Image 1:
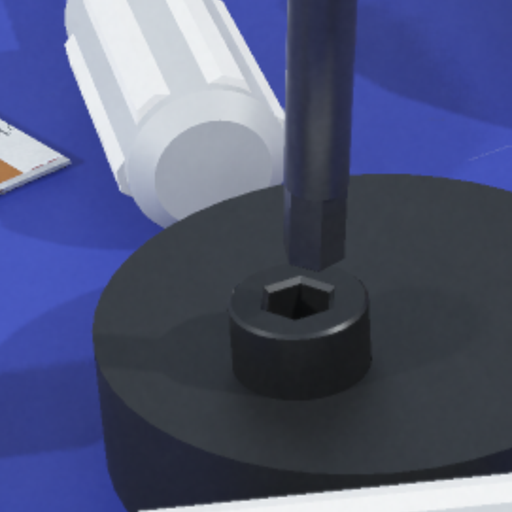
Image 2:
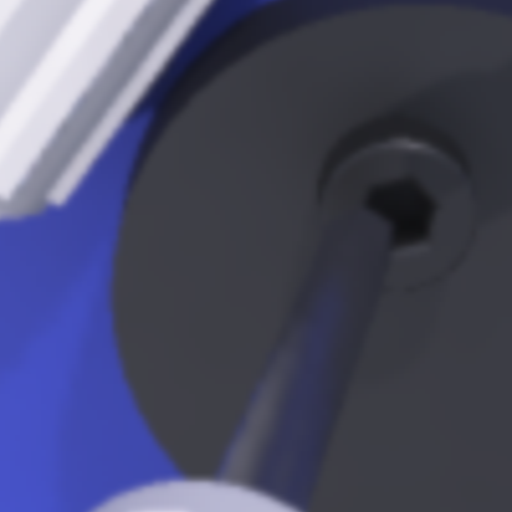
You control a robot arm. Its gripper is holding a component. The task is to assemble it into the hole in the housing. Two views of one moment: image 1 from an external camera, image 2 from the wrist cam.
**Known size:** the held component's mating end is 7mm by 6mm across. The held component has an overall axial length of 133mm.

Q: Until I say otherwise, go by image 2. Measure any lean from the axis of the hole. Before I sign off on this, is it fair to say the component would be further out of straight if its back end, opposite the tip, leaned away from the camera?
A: No
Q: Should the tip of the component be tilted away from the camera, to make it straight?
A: No
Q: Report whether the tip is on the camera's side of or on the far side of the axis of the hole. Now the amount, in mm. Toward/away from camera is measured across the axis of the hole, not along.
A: 1 mm to the camera's side
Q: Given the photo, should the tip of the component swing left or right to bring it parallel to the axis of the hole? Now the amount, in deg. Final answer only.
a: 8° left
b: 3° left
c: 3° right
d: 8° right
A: a
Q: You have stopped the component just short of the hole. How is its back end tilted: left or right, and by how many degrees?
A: Left, 8°
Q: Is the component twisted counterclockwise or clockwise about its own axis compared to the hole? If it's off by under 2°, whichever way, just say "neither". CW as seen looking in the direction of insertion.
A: Counterclockwise
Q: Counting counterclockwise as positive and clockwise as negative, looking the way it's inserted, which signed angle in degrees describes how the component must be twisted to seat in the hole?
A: -14°
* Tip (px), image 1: (313,254)
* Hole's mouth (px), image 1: (298,297)
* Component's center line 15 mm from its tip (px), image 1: (317,142)
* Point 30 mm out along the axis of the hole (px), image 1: (283,55)
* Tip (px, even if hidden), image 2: (361,238)
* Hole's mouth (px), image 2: (398,218)
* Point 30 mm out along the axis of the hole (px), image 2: (414,337)
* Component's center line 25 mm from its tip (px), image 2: (324,331)
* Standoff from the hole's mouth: 8 mm
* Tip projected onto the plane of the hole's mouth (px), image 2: (358,211)
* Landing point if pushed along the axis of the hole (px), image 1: (317,313)
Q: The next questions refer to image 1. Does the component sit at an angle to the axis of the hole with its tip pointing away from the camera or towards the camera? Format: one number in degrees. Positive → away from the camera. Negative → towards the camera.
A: 8
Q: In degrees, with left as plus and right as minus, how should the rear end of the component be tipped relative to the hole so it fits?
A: +4°
